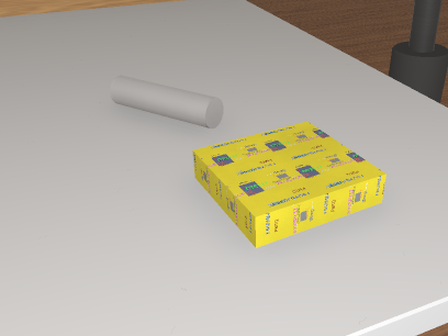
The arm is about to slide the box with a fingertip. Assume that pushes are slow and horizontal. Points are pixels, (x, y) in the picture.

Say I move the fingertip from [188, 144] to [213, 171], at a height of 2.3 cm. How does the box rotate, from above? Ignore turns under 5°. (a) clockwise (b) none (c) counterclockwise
c
